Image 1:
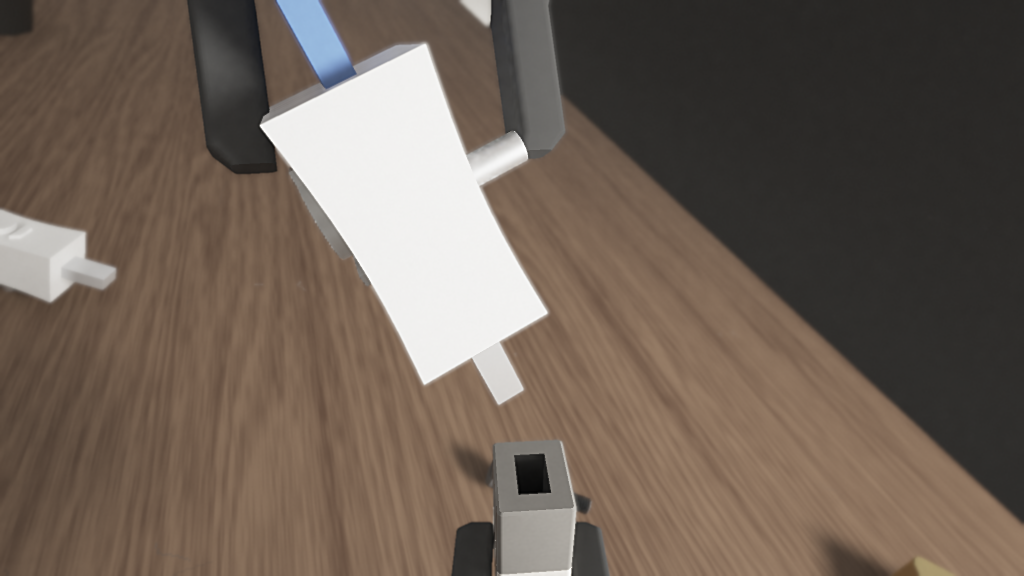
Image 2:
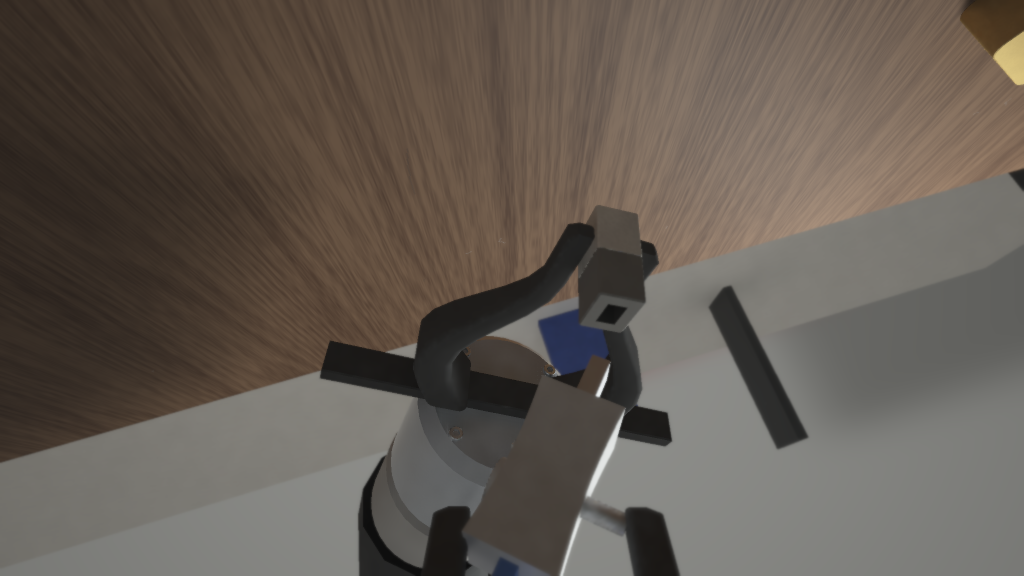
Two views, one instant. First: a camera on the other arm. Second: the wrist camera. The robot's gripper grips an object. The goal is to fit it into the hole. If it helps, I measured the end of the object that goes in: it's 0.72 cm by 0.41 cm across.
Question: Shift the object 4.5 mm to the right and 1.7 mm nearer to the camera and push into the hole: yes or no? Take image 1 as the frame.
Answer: No. Swing the object's tail end 23° to the right and 3° further from the camera, pivoting on its leading end. Roll it 16° clockwise, as seen from its tail end. Then make that move, and guide it straight in.
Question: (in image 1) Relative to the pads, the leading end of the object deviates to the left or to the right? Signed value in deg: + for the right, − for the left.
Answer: 24
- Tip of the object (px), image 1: [503, 384]
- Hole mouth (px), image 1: [531, 473]
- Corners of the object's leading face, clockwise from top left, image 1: [483, 379], [507, 365], [524, 390], [498, 405]
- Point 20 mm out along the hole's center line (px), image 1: [535, 368]
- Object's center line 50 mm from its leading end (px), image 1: [314, 37]
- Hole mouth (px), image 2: [611, 314]
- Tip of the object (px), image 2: [599, 366]
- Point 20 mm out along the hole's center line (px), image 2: [615, 392]
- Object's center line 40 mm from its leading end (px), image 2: [523, 539]
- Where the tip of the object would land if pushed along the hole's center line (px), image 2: [597, 306]
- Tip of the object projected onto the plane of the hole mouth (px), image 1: [503, 464]
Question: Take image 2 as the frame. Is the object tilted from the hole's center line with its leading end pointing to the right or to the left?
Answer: Right
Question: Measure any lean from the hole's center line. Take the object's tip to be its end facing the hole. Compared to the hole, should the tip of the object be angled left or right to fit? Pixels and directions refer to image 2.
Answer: Left.
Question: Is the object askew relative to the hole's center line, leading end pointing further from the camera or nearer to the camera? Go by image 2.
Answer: Further
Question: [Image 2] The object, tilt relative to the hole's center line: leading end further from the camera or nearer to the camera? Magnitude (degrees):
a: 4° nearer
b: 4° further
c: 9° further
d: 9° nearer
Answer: c
